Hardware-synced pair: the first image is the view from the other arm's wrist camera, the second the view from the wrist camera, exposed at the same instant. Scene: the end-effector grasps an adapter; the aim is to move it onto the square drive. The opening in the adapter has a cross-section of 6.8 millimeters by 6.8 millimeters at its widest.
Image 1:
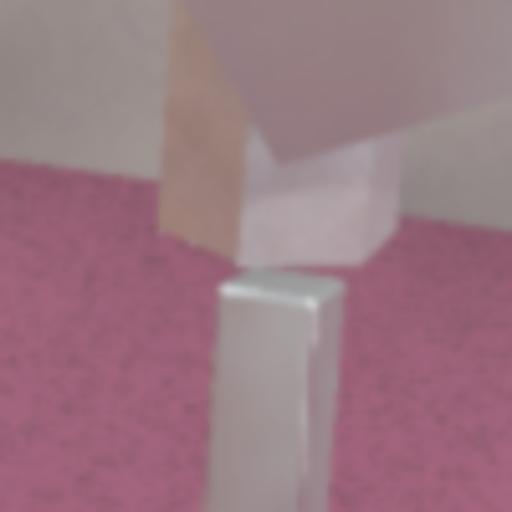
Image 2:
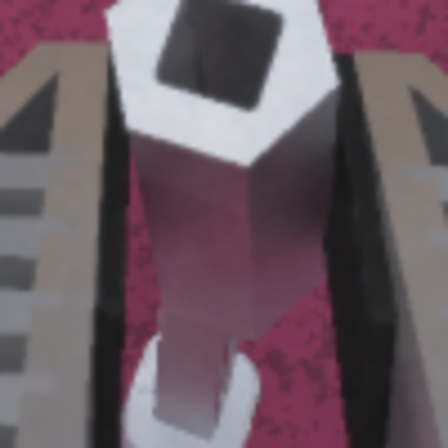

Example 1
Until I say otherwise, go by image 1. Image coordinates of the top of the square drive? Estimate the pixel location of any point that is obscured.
(282, 281)
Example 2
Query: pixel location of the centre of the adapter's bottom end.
(277, 233)
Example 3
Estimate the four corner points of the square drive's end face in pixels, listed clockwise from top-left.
(216, 285), (250, 263), (347, 278), (316, 301)
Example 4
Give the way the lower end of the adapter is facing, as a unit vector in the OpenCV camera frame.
[-0.06, 0.96, 0.28]
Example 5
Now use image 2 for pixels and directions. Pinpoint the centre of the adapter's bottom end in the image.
(234, 244)
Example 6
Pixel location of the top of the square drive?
(211, 260)
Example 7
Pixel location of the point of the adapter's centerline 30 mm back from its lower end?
(223, 97)
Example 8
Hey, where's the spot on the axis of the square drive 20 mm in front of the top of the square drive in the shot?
(223, 172)
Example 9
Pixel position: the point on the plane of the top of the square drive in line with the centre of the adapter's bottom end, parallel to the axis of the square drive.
(233, 255)
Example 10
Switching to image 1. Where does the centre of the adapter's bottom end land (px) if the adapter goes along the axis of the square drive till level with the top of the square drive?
(274, 274)
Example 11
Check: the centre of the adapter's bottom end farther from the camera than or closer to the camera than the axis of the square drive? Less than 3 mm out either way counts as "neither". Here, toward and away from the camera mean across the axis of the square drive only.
neither
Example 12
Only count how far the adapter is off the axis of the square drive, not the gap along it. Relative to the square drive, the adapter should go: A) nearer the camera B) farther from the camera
A
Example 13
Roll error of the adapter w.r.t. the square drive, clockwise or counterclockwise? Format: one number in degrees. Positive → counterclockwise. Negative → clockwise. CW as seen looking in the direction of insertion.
1
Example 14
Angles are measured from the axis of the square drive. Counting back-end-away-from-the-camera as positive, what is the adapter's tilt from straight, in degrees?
-4 degrees
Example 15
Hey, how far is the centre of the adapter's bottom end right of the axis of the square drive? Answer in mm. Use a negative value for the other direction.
-0.5
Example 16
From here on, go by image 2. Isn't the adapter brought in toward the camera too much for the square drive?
No
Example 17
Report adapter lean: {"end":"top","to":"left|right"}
{"end":"top","to":"left"}
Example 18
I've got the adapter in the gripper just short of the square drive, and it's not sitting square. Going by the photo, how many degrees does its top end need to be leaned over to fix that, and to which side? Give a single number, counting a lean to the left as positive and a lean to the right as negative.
-4°
